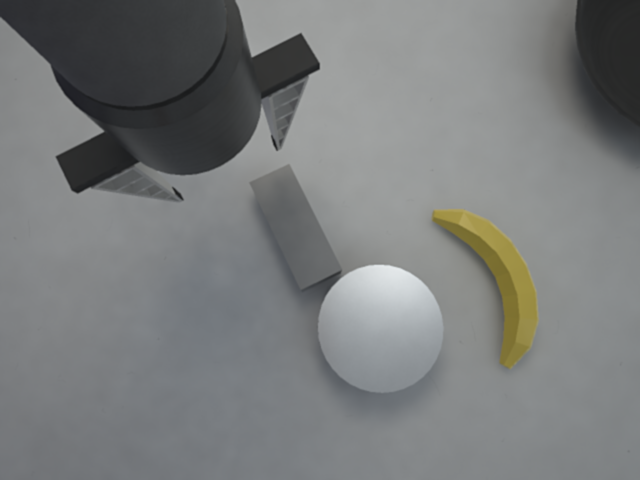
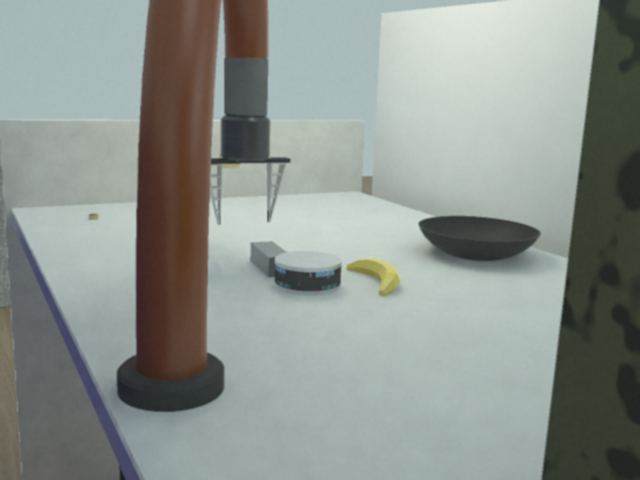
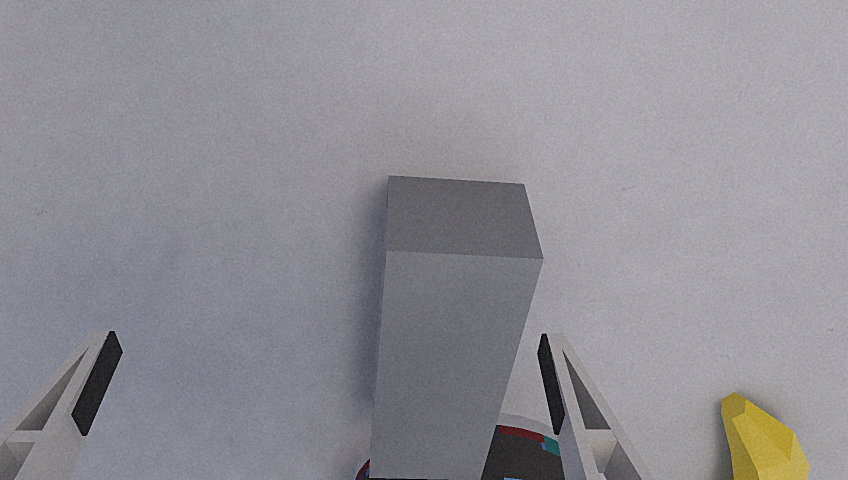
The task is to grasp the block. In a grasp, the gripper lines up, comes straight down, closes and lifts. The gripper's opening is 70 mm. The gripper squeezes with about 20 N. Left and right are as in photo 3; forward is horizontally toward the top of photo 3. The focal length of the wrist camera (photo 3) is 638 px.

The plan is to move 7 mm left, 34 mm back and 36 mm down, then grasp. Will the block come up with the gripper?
No.

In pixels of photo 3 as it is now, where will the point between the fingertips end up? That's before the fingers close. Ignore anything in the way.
[329, 323]

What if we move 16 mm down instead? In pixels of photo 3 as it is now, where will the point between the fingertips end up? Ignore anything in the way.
[341, 277]
